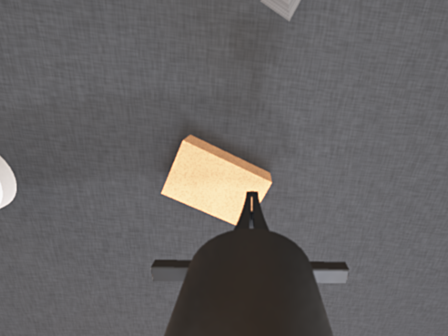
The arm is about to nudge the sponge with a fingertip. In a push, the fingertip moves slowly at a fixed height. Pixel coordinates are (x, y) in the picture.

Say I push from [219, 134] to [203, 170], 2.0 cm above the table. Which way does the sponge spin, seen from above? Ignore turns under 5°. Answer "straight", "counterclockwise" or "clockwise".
counterclockwise

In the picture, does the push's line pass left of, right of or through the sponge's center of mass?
Left of it

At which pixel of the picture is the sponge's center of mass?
[218, 182]
